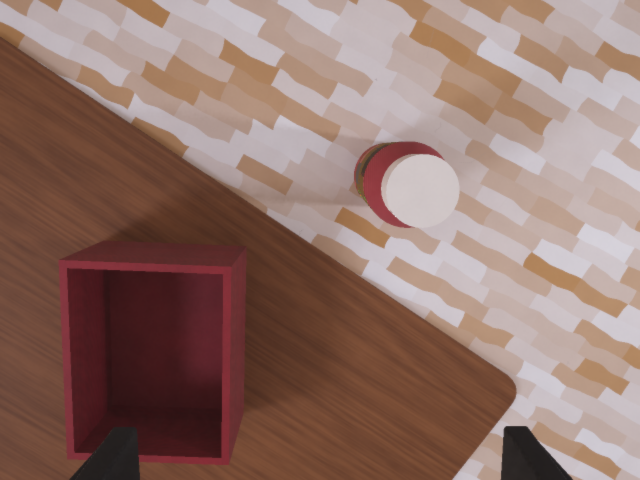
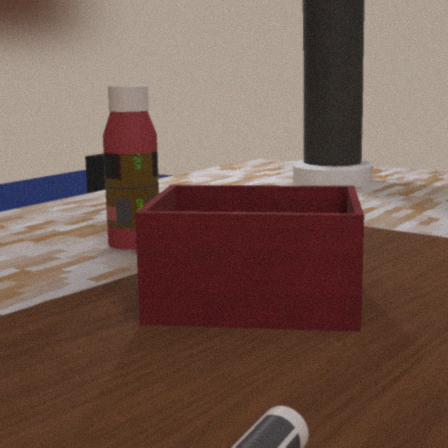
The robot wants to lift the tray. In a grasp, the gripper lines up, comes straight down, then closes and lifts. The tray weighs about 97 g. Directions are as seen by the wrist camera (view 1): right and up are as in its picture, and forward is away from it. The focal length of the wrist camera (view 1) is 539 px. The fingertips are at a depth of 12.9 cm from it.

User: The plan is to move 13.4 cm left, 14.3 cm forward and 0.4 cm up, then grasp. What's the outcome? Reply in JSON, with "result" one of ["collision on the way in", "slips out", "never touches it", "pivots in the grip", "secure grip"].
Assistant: {"result": "never touches it"}

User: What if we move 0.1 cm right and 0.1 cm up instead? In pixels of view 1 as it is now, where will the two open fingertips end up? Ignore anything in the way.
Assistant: (145, 462) and (506, 461)
